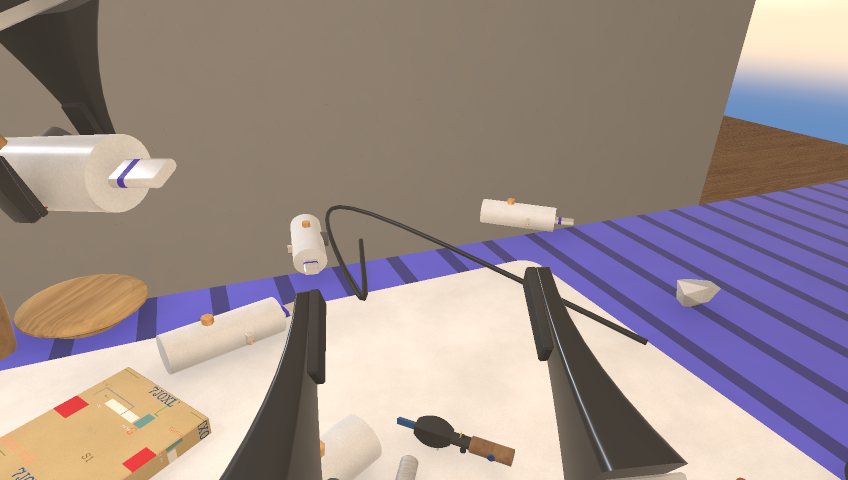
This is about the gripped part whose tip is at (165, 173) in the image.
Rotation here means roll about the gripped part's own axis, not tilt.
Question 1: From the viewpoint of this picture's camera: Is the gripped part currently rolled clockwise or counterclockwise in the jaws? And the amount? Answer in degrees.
8° counterclockwise

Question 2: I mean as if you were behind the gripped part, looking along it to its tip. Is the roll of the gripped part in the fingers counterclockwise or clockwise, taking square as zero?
clockwise

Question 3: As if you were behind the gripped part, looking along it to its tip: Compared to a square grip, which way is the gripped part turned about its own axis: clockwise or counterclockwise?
clockwise
